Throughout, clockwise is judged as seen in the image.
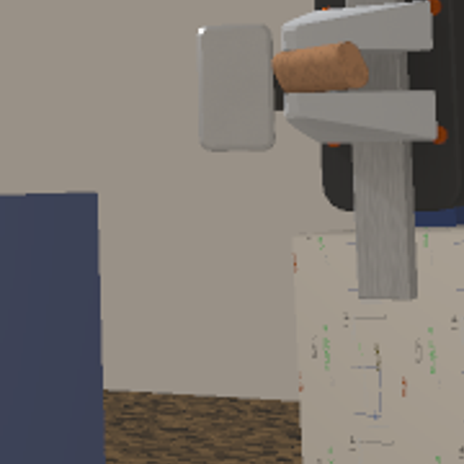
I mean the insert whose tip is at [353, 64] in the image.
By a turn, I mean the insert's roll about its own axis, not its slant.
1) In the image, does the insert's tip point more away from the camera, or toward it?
Toward
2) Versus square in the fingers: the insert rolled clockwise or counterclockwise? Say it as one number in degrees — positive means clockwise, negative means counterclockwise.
-25.4
